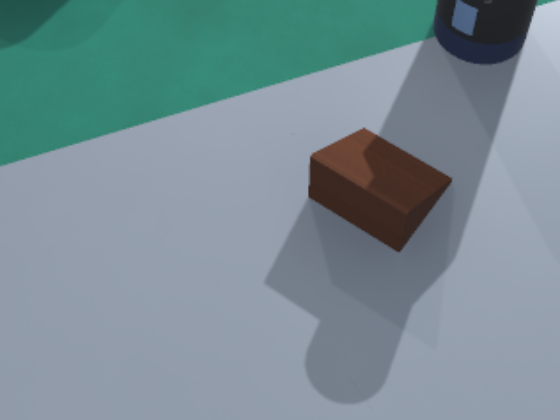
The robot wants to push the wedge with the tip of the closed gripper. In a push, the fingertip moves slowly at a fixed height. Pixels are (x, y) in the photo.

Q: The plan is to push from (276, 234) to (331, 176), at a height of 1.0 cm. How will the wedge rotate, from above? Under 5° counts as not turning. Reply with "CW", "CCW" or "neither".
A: CW
